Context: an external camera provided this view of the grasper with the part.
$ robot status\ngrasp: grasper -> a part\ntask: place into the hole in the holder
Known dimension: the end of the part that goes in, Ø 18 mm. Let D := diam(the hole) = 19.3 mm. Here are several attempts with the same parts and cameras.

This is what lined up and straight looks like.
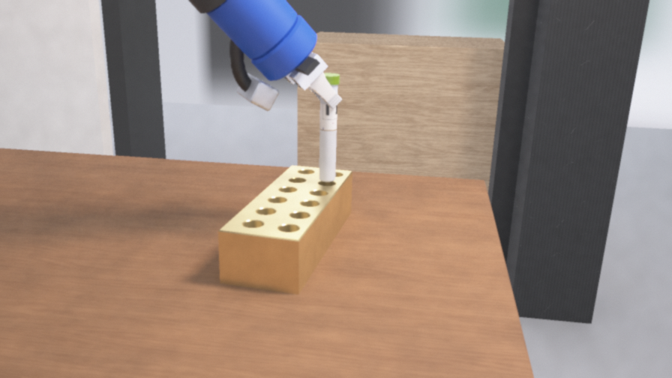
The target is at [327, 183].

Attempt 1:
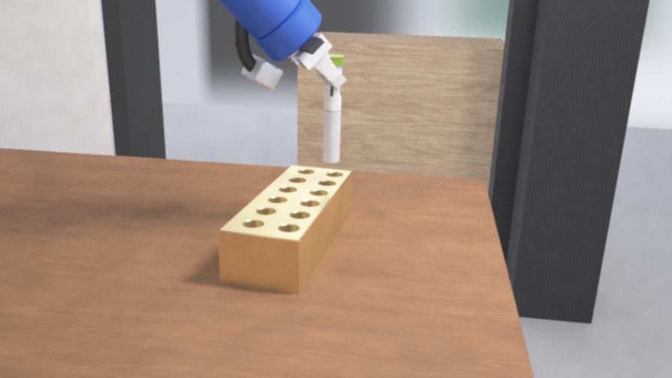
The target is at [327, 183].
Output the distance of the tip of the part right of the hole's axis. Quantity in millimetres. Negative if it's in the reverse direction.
4.1
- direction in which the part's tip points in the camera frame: [-0.02, 0.94, 0.33]

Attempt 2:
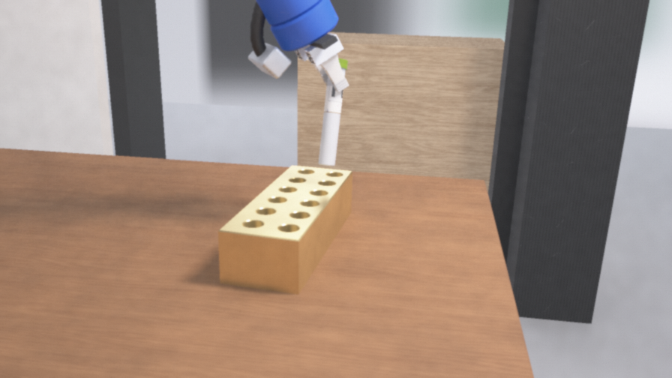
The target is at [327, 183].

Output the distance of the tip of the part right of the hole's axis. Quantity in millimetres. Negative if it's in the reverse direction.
-1.1
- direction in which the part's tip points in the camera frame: [-0.11, 0.99, 0.04]

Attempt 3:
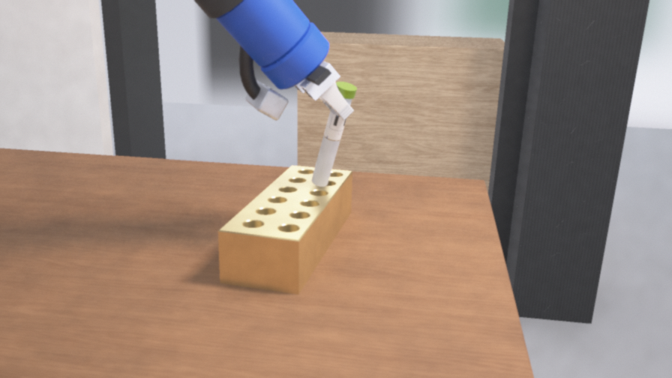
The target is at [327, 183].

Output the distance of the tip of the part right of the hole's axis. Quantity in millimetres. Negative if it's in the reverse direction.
-8.6
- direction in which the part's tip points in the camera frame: [-0.25, 0.84, 0.49]

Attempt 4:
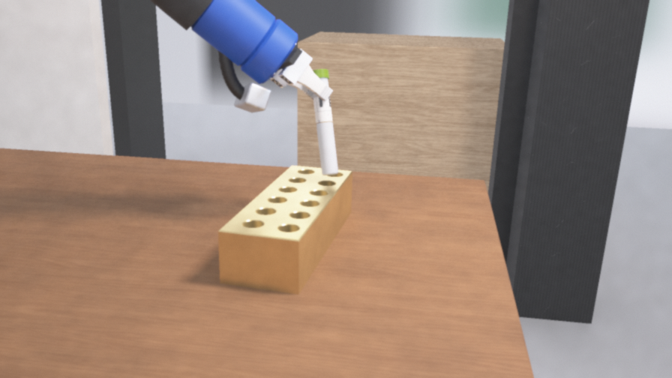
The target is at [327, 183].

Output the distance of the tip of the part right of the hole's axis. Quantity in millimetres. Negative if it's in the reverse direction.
3.3
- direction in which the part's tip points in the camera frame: [0.11, 0.99, -0.02]

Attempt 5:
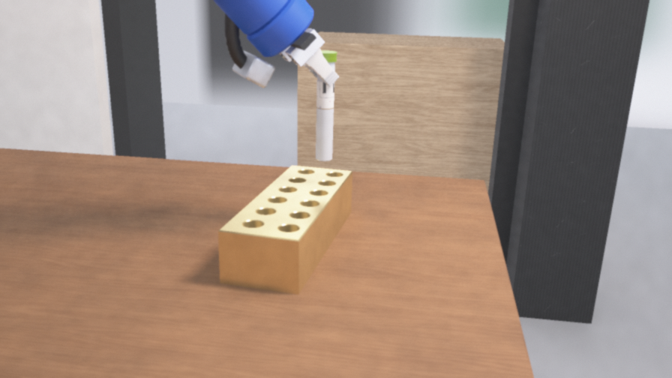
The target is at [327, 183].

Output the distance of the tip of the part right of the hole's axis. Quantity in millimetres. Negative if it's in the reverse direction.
-3.9
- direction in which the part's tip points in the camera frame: [-0.03, 0.94, 0.34]

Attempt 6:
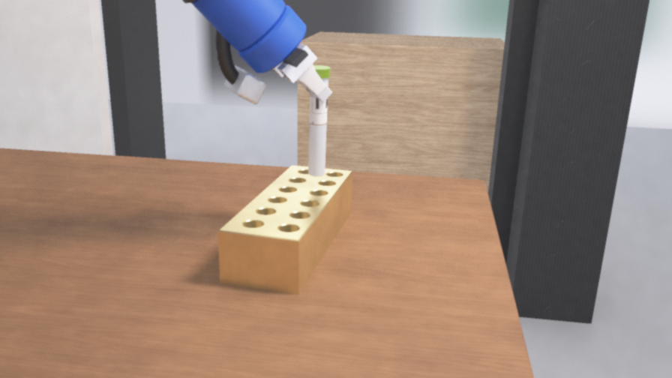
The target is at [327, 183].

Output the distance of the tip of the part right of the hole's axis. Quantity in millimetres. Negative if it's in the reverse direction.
-11.5
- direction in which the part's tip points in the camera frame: [-0.04, 0.93, 0.37]

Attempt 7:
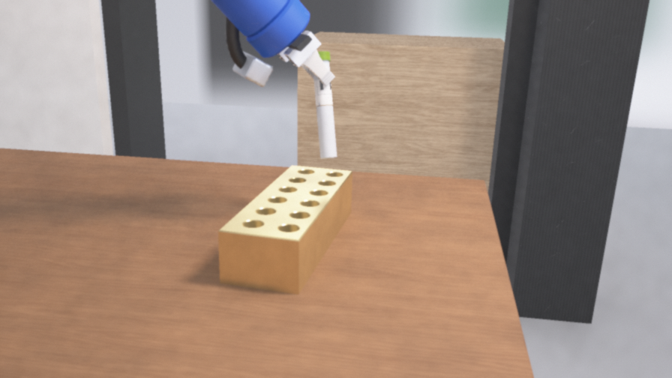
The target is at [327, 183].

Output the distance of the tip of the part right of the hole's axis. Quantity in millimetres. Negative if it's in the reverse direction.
1.4
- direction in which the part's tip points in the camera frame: [0.08, 1.00, 0.04]
